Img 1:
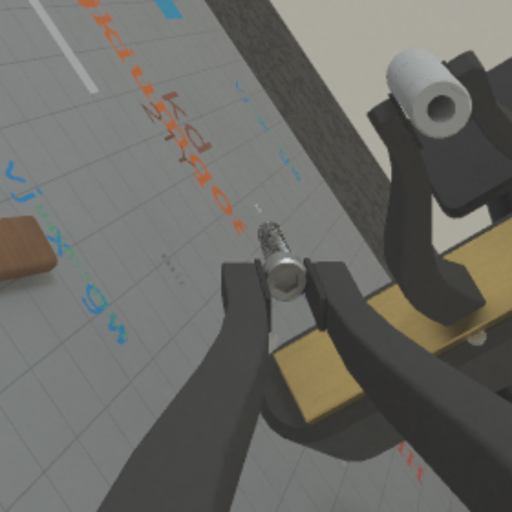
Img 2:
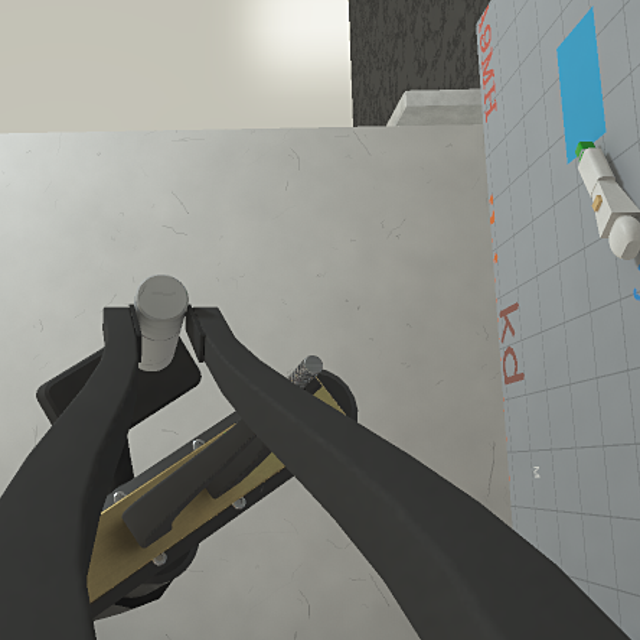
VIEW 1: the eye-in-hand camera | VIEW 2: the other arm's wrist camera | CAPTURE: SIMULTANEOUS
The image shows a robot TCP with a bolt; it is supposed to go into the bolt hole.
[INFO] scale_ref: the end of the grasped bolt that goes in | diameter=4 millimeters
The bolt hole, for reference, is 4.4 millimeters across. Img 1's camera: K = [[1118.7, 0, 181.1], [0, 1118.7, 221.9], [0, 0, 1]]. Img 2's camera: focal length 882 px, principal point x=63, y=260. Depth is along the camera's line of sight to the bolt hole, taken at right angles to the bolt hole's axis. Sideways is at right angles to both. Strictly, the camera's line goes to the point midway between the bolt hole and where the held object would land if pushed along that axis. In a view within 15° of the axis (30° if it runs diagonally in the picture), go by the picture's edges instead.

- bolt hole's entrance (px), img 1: x=441, y=109
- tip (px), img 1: x=269, y=232
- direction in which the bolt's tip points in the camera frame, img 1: [-0.02, -0.26, 0.96]
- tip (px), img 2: x=313, y=364
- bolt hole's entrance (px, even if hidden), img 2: x=150, y=350
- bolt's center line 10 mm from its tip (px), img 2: x=298, y=379
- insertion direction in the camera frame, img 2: [0.00, -0.48, -0.88]
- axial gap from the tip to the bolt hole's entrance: 0.9 mm
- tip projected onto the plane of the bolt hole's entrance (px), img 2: x=314, y=362
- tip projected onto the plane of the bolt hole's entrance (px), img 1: x=269, y=230
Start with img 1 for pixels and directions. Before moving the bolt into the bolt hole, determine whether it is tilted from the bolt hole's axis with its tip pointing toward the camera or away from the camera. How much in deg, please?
4° away
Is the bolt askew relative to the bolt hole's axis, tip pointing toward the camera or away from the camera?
away
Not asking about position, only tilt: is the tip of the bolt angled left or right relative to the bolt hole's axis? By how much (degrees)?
4° left
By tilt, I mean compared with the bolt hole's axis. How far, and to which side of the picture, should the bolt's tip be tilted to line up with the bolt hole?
4° to the right
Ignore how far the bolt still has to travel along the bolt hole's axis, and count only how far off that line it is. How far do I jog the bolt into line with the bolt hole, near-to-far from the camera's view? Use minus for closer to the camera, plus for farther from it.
-7.2 mm
